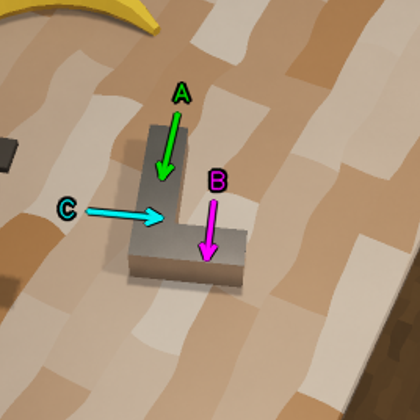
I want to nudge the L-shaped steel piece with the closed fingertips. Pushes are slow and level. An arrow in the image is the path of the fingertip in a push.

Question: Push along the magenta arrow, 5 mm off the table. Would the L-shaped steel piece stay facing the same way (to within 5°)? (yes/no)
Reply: no
